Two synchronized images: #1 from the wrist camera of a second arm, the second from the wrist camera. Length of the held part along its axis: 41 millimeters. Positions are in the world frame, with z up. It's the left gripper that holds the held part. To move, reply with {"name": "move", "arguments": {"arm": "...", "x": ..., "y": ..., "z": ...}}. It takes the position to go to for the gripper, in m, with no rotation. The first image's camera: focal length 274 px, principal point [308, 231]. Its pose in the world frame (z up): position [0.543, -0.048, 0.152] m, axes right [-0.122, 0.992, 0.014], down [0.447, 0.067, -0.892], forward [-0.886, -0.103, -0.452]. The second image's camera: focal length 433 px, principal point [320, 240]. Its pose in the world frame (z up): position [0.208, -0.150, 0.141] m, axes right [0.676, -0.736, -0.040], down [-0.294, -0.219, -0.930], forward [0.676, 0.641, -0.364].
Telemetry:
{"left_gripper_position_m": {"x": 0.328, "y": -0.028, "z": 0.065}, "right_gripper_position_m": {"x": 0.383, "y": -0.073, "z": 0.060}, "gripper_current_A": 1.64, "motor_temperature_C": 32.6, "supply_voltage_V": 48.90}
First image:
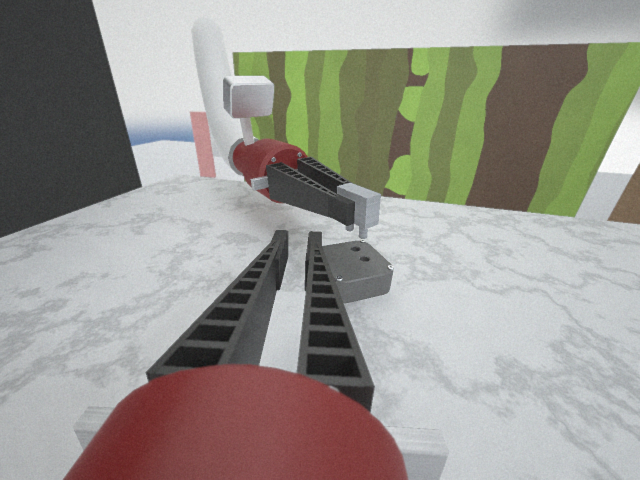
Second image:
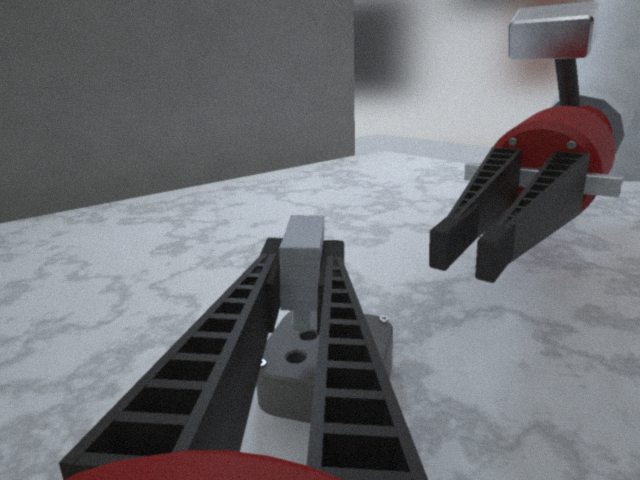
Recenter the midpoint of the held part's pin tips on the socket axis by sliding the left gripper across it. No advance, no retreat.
{"name": "move", "arguments": {"arm": "left", "x": 0.331, "y": -0.023, "z": 0.065}}
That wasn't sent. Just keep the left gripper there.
{"name": "move", "arguments": {"arm": "left", "x": 0.328, "y": -0.028, "z": 0.065}}
